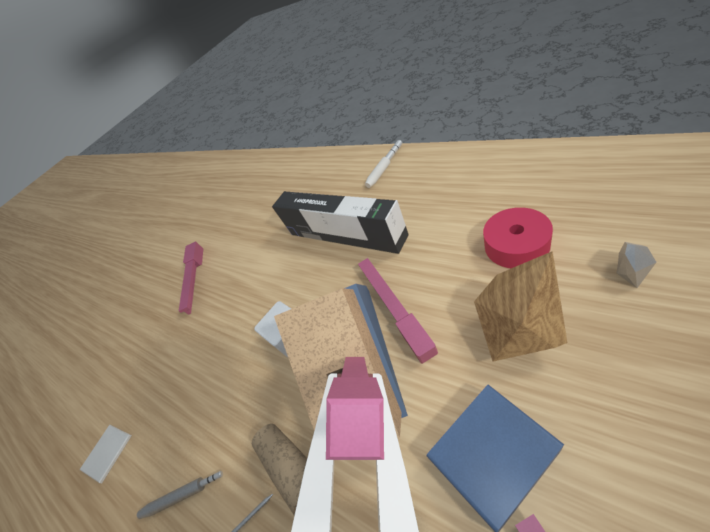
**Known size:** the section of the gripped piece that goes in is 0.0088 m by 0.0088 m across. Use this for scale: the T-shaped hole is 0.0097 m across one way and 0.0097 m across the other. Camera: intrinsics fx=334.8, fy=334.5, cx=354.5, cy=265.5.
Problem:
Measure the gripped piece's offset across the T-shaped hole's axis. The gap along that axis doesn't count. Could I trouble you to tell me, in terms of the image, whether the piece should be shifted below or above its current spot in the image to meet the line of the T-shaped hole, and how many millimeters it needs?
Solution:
Below, 7.0 mm

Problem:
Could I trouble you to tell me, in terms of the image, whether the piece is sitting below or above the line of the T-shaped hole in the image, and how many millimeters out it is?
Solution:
Above, 7.0 mm

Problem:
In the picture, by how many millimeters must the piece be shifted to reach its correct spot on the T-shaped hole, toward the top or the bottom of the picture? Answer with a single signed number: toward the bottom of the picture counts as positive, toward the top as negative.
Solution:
+7.0 mm

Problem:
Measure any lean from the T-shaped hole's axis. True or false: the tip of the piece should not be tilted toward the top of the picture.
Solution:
False

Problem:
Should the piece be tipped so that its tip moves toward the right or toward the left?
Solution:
Its tip should move toward the right.

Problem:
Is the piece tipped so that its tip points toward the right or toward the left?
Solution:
Its tip points toward the left.

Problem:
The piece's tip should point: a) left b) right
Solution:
b

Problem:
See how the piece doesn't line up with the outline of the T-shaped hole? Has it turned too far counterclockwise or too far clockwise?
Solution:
clockwise

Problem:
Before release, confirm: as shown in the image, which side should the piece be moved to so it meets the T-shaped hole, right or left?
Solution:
Left
